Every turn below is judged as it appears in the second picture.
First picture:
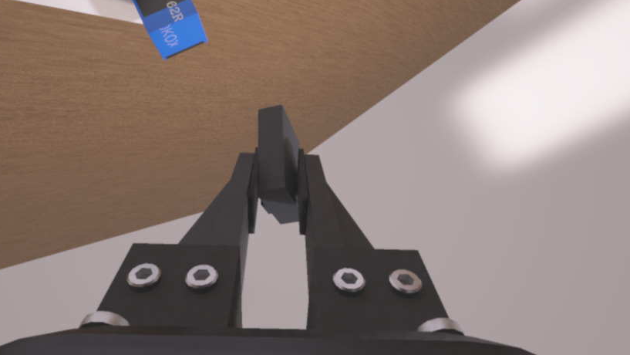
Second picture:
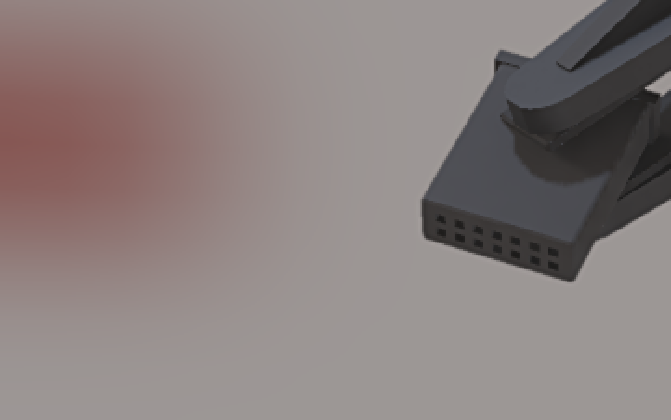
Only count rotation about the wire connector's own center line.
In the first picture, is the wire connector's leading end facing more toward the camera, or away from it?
Away
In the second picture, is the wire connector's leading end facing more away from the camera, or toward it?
Toward
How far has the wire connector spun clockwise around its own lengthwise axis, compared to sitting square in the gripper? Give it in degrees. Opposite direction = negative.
18
